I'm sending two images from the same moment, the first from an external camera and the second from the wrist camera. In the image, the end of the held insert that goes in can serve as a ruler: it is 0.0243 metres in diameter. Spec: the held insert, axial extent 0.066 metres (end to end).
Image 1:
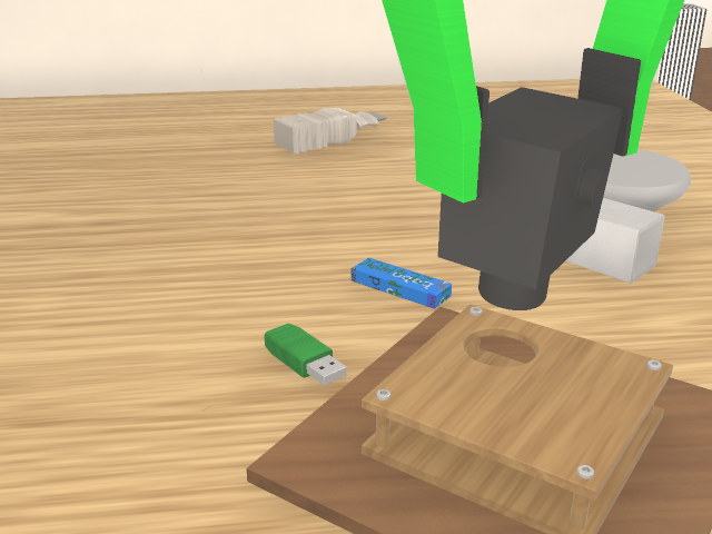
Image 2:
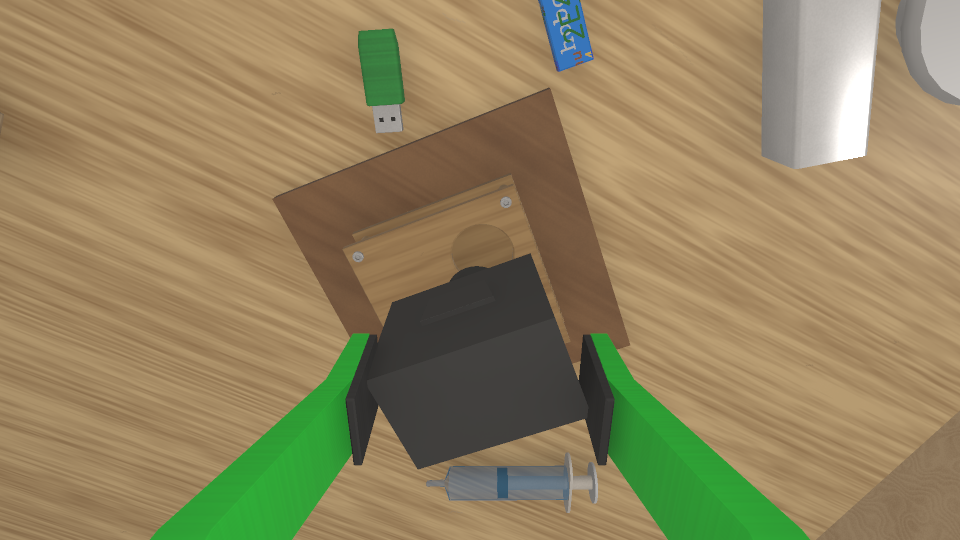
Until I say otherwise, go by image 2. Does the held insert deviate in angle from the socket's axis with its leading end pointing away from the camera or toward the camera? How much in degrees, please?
3 deg toward
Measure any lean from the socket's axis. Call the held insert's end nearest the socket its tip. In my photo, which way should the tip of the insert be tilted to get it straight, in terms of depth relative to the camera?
Away from the camera
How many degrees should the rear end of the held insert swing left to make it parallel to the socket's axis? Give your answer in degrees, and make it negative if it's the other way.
2
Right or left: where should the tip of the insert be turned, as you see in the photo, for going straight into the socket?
right
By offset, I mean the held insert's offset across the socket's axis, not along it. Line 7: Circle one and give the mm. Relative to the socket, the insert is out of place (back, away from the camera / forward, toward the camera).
Back, away from the camera, 5.9 mm
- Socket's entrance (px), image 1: x=500, y=345
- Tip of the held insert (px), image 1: x=511, y=294
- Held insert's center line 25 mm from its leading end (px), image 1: x=521, y=231
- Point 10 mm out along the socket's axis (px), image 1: x=502, y=323
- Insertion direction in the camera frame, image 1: [0.00, 0.90, 0.44]
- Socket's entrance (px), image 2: x=482, y=254
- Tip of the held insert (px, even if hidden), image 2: x=476, y=291
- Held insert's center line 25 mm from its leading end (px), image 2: x=477, y=324
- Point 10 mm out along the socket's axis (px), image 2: x=482, y=263
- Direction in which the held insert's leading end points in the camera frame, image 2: [-0.03, -0.44, 0.90]
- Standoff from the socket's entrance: 25.6 mm
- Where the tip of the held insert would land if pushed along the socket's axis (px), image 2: x=476, y=266
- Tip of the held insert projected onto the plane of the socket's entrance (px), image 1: x=506, y=354
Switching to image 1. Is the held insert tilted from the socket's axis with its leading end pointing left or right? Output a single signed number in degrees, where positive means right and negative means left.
-3
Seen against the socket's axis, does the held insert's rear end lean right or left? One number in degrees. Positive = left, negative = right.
-3
